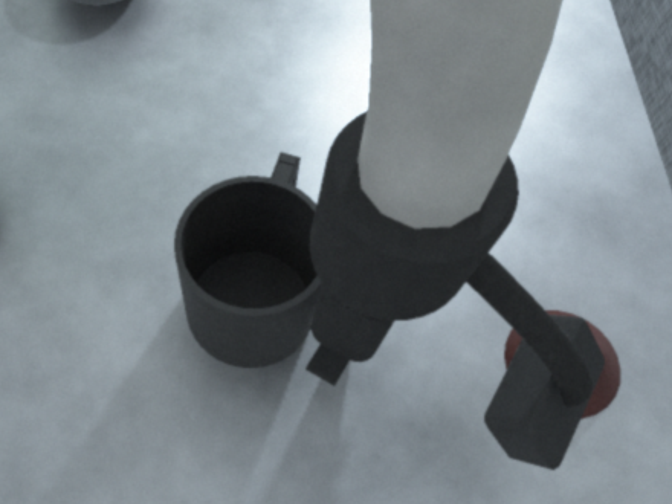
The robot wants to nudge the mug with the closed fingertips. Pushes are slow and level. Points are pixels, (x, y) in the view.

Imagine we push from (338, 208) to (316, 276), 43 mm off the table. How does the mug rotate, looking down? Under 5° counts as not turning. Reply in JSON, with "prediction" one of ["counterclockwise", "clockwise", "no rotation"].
{"prediction": "clockwise"}
